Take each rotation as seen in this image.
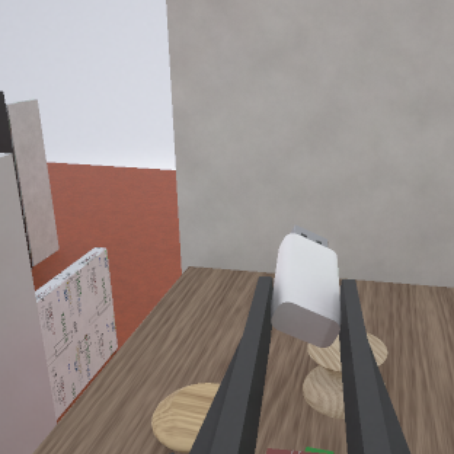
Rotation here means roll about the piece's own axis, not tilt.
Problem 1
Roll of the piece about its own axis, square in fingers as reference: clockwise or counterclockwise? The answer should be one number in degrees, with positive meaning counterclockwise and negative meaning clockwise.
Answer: -25
